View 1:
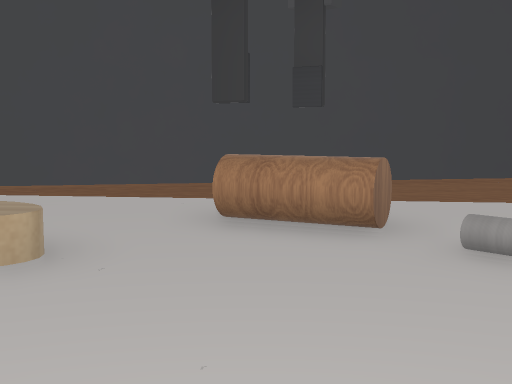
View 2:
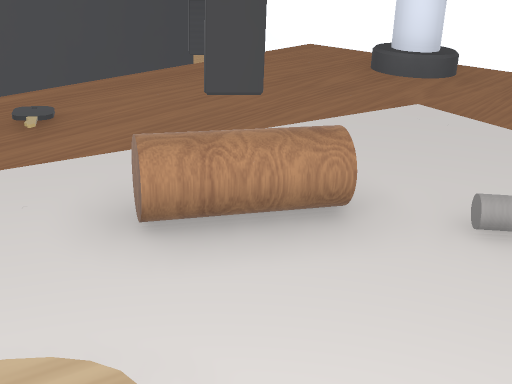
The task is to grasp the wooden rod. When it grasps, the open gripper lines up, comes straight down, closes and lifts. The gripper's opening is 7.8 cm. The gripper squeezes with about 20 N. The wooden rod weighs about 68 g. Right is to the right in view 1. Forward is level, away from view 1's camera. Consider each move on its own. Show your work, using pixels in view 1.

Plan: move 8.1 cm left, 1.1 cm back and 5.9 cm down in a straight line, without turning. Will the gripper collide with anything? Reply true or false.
Path of the gripper's tip: (273, 105) to (130, 210)
Height above the table: 6.8 cm to 0.9 cm
After 5.1 cm, a finger hits the wooden rod at (253, 155).
Answer: true

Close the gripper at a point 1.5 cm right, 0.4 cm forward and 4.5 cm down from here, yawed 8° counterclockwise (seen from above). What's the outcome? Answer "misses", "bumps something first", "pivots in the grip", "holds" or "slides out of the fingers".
Open fingertips: (272, 190) and (322, 178)
Their height above the table: 2.2 cm
Way in: clear.
The fingers overlap it by 1.6 cm from their tips.
Width at the pads: 3.7 cm
Once gripped, the pads press on it about 10° from head-on.
Weight: about 68 g
Center of mass: (301, 189), 0.1 cm horizontally from the middle of where it's gripped
The pads can hold that.
Answer: holds

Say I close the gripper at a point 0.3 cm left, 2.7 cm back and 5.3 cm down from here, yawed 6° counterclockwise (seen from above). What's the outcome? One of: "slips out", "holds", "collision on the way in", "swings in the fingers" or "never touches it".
Open fingertips: (232, 212) and (298, 196)
Their height above the table: 1.4 cm
Way in: a finger hits the wooden rod at (314, 157).
Answer: collision on the way in

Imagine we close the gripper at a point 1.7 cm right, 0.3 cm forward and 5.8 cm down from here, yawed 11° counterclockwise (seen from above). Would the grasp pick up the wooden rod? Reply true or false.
Open fingertips: (278, 215) and (320, 198)
Their height above the table: 0.9 cm
Way in: clear.
The fingers overlap it by 2.9 cm from their tips.
Width at the pads: 3.9 cm
Once gripped, the pads press on it head-on.
Weight: about 68 g
Center of mass: (301, 189), 0.0 cm horizontally from the middle of where it's gripped
The pads can hold that.
Answer: true

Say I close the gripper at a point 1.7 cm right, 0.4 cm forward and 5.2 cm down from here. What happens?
Open fingertips: (266, 202) and (332, 189)
Their height above the table: 1.5 cm
Way in: clear.
The fingers overlap it by 2.3 cm from their tips.
Width at the pads: 4.0 cm
Once gripped, the pads press on it about 5° from head-on.
Weight: about 68 g
Center of mass: (301, 189), 0.0 cm horizontally from the middle of where it's gripped
The pads can hold that.
Answer: It's held firmly, and lifts cleanly.

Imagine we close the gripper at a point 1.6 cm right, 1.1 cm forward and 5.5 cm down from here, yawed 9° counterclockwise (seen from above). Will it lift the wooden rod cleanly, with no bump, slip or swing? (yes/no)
Open fingertips: (274, 206) and (319, 191)
Their height above the table: 1.3 cm
Way in: clear.
The fingers overlap it by 2.6 cm from their tips.
Width at the pads: 3.8 cm
Once gripped, the pads press on it head-on.
Weight: about 68 g
Center of mass: (301, 189), 0.4 cm horizontally from the middle of where it's gripped
The pads can hold that.
Answer: yes
